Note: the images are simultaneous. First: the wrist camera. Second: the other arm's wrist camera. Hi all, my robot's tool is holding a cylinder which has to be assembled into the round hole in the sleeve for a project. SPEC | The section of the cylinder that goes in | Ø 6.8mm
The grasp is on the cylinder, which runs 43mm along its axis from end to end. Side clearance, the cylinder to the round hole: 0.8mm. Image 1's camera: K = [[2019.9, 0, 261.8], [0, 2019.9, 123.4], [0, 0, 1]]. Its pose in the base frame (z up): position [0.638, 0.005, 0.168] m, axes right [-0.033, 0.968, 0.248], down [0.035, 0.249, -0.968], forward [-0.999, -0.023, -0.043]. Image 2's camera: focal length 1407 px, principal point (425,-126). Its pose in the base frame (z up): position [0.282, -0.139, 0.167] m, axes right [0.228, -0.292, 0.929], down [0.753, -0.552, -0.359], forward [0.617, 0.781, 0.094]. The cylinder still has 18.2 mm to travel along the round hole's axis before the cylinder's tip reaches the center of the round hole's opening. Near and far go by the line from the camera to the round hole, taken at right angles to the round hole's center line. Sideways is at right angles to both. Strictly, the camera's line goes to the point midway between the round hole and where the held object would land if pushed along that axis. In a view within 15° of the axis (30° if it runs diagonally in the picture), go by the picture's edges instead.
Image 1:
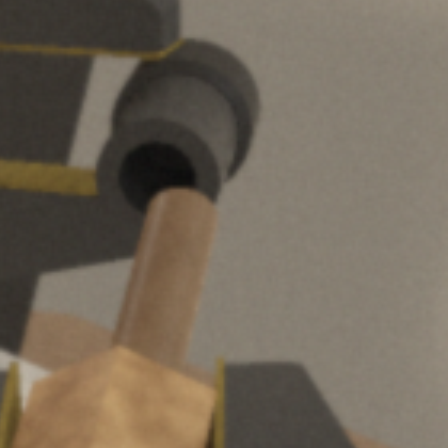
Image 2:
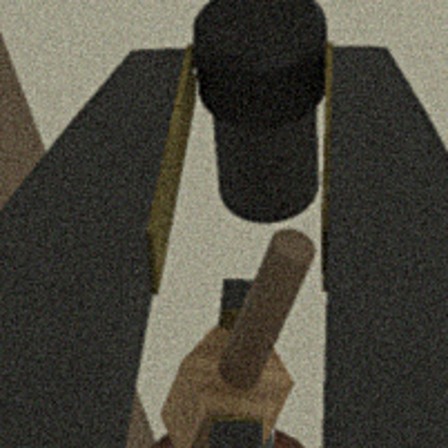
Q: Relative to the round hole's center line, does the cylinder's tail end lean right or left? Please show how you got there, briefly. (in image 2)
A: Tip at (294,244)
30 mm back along its center line: (237,374)
If it were straight, that would be at (300,372)
The difference has a component of 63.0 px left
At about 6.48 px/mm, that's 63.0 / 6.48 = 9.7 mm
Its tail end leans asin(9.7 / 30) = 19° that way, so its tip points right
Final answer: left
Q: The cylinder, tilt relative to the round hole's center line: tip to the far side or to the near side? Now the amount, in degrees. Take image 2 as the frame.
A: far side, 1°
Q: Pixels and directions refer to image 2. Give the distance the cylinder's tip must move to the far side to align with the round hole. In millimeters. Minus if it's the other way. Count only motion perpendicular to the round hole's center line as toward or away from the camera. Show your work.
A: Image 2: tip at (294,244), round hole at (269,185)
Image 1: tip at (184,213), round hole at (157,179)
Let g be the gap along the axis, d the offset away from image 2's camera, and s the offset to the right in image 2
s ≈ 3.1 mm
In image 2 it looks 8.6 mm out along the axis: 0.68 g - 0.73 d + 0.01 s = 8.6
In image 1 it looks 3.7 mm across the axis (right is positive): 0.93 d - 0.36 s = 3.7
Solving: g = 18.2 mm, d = 5.2 mm
Final answer: -5.2
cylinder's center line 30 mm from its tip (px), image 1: (127,430)
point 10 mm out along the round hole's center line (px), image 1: (143,210)
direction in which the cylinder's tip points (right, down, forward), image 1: [0.13, -0.58, 0.81]
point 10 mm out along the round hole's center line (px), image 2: (272,235)
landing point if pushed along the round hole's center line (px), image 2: (290,155)
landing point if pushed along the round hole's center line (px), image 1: (207,156)
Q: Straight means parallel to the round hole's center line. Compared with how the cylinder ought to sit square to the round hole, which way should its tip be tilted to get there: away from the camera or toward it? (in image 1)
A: Away from the camera
